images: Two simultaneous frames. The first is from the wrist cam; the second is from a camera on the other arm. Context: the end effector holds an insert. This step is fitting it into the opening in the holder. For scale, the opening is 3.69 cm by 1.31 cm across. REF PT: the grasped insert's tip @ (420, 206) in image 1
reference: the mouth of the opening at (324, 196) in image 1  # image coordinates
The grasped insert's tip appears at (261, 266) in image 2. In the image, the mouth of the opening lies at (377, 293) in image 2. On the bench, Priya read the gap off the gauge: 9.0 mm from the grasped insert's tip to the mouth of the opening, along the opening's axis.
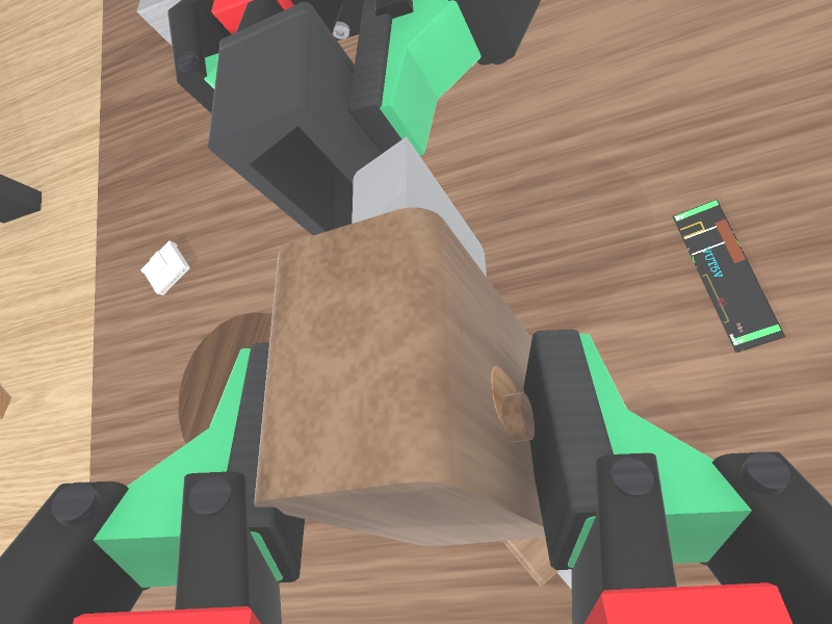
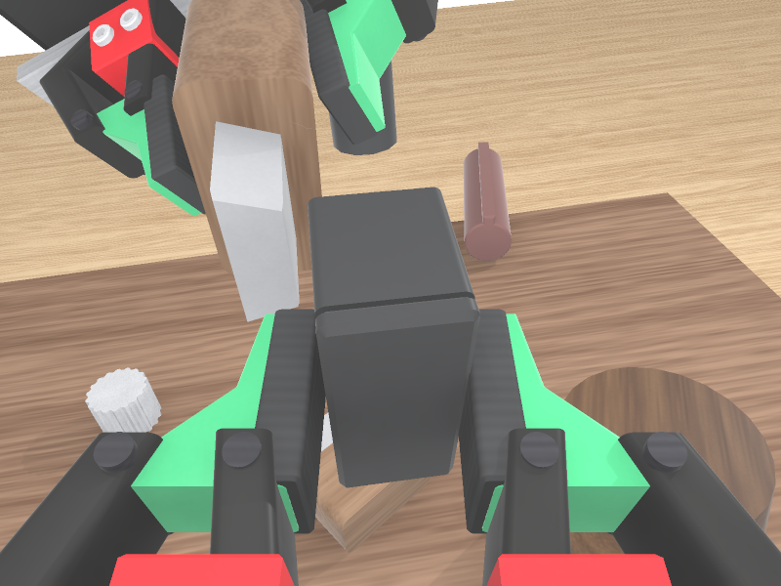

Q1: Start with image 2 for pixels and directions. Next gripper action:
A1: Tilt the insert's tail end 3° to the far side, pivoting on its tip. Shift the insert 20 mm right. Then slide it straight in.
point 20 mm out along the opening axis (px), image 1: (323, 290)
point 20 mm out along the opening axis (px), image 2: (365, 218)
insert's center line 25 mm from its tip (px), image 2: (261, 175)
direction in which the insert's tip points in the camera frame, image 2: [0.14, 0.77, -0.62]
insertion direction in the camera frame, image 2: [0.14, 0.73, -0.66]
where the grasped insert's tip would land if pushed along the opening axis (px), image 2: (261, 303)
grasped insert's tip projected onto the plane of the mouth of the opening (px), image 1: (418, 163)

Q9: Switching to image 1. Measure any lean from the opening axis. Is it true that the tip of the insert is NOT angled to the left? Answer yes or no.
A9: yes

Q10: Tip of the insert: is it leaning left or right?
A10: Right.

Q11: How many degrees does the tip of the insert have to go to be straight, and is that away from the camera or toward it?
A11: 3°, toward the camera

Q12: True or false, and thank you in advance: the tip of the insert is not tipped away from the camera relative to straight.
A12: False
